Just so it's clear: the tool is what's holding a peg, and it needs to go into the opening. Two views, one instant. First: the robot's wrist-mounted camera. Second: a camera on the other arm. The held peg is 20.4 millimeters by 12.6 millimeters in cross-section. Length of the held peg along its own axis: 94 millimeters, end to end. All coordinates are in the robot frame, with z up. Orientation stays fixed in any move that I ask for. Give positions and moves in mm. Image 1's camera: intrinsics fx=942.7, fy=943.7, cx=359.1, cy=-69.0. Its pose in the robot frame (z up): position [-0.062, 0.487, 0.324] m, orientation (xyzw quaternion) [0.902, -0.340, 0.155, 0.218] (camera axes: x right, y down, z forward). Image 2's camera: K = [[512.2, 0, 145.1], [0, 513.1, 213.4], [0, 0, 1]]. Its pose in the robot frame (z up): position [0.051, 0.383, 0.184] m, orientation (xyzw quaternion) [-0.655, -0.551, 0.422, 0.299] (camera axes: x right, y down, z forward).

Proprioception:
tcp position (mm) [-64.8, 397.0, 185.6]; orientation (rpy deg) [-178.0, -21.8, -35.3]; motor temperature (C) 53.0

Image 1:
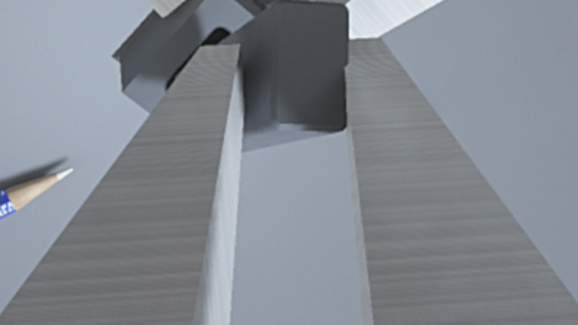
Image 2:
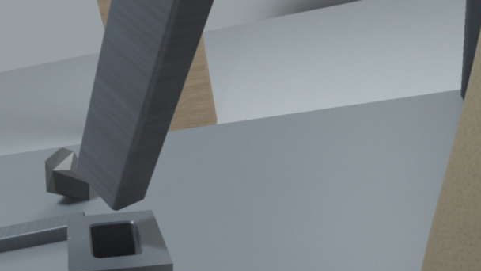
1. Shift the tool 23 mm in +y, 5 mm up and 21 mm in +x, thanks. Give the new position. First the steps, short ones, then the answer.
Now at [-64.8, 397.0, 185.6]
Move by [21.0, 23.0, 5.0]
x: -64.8 + 21.0 = -43.8
y: 397.0 + 23.0 = 420.0
z: 185.6 + 5.0 = 190.6
So: [-43.8, 420.0, 190.6]

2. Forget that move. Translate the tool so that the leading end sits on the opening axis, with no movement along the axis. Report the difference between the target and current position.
[7.5, 1.3, 0.2]

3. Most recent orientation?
[-178.0, -21.8, -35.3]
